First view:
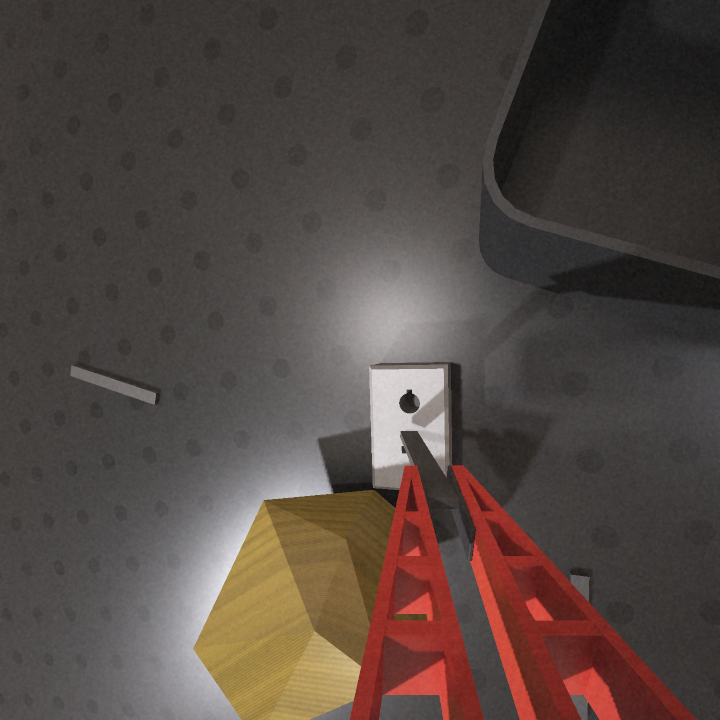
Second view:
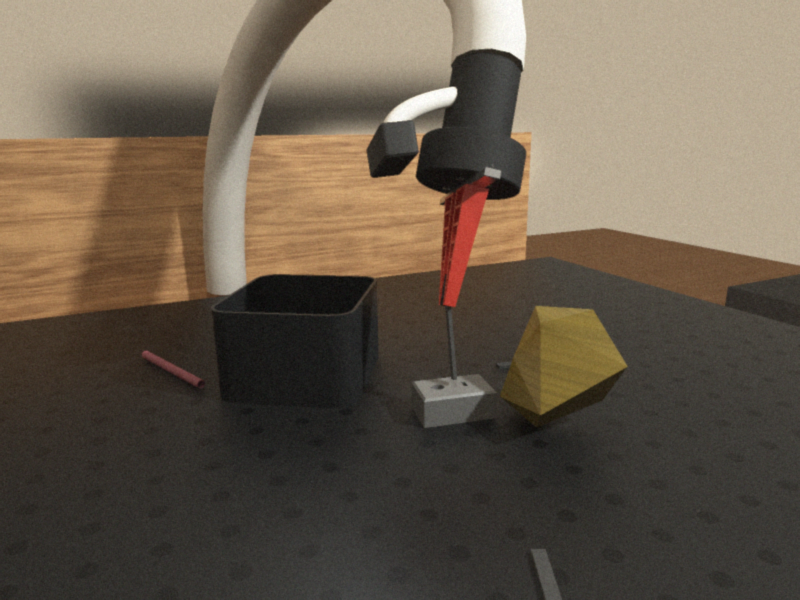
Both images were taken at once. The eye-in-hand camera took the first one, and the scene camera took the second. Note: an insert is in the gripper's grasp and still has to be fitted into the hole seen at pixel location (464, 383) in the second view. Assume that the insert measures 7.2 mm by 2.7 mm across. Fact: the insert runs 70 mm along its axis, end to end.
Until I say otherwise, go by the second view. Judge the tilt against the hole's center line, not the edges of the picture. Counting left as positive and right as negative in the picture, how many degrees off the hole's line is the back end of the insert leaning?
5.7°

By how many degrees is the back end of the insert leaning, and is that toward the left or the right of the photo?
5.7°, toward the left.

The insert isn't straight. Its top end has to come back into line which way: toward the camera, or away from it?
toward

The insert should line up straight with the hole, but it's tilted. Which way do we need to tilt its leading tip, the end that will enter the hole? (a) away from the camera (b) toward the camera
a

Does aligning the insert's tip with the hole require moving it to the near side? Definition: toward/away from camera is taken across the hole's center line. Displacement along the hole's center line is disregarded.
No

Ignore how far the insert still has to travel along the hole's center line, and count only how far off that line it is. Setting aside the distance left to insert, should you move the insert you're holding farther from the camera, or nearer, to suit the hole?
Farther

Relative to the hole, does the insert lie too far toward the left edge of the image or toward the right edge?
It lies too far toward the left edge.

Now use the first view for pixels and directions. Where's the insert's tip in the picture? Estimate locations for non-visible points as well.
(408, 434)

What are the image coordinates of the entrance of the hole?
(410, 450)

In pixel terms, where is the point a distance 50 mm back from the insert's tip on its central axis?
(429, 475)

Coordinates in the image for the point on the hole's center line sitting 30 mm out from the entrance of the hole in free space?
(396, 473)

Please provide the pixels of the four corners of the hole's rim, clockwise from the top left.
(401, 446), (419, 446), (419, 454), (401, 453)

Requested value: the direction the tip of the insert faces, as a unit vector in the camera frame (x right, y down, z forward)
[0.00, -0.08, 1.00]

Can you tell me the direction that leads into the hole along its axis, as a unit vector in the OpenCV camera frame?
[0.28, -0.09, 0.96]

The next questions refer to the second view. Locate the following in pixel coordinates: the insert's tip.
(454, 379)

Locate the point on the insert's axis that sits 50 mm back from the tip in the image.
(448, 313)

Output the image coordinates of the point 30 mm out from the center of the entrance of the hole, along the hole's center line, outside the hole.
(465, 347)

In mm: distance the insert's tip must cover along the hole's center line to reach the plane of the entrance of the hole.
4.8 mm

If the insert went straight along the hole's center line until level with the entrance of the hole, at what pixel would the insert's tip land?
(454, 385)

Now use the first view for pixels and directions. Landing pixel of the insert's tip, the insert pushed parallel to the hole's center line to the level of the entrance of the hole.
(410, 431)
